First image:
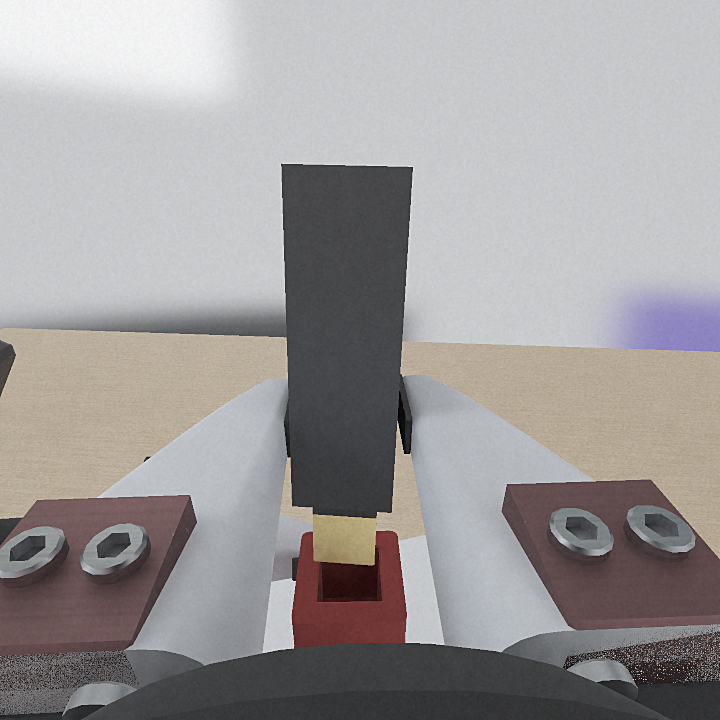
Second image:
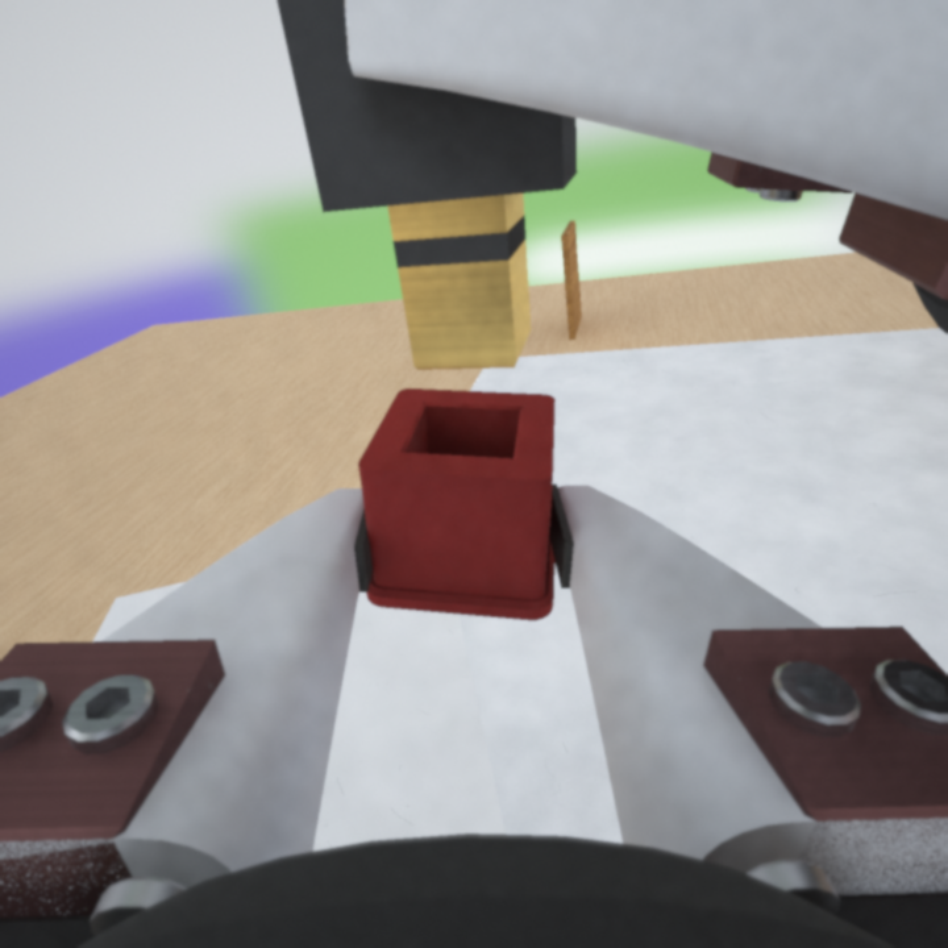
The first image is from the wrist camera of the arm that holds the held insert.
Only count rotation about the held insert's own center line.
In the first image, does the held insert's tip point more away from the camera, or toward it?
Away
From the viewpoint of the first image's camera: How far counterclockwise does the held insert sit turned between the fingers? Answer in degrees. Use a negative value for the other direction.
-6
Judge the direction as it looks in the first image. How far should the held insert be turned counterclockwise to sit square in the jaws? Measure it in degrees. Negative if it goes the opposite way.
6
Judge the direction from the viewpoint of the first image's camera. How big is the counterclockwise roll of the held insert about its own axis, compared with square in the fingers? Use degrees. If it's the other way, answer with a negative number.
-6
